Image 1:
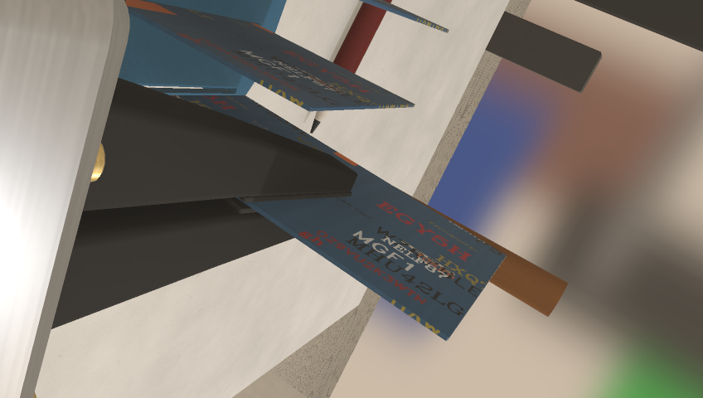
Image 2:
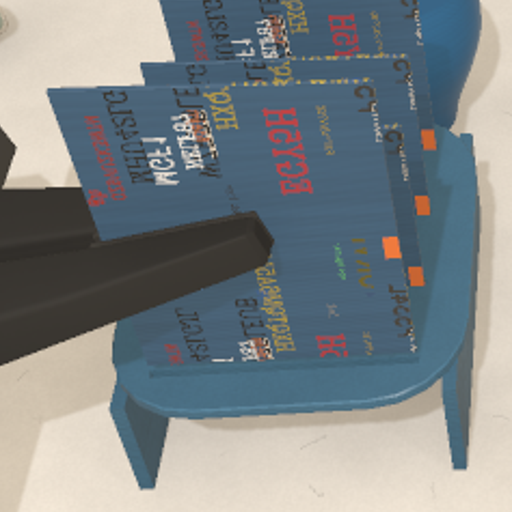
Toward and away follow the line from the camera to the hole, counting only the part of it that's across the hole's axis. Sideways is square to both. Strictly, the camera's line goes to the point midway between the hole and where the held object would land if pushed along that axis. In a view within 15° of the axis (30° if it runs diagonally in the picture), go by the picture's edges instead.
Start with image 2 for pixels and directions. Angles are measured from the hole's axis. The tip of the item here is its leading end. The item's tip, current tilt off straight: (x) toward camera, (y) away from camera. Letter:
y
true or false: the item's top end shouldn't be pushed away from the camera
false
